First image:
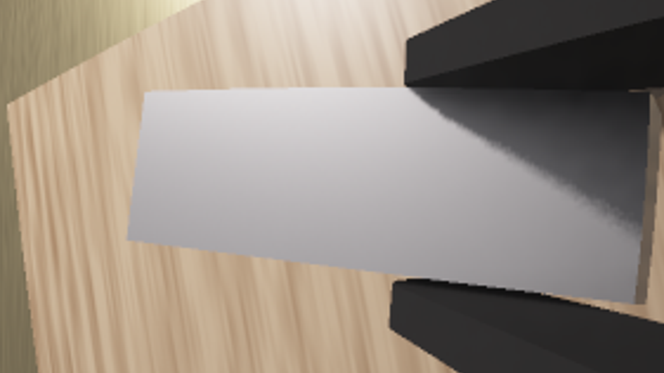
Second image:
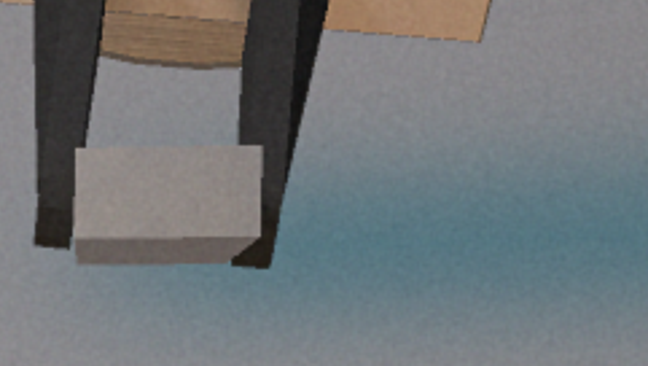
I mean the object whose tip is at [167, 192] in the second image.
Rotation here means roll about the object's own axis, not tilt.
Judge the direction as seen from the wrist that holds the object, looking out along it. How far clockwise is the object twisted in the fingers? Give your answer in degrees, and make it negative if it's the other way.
6.2
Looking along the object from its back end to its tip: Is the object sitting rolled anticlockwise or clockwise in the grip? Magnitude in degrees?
clockwise, 6.2°
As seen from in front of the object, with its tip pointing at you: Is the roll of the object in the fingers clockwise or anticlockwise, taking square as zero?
anticlockwise
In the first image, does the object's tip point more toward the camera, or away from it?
away
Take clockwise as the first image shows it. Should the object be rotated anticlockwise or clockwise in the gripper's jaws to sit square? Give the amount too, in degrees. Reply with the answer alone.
anticlockwise, 6.2°
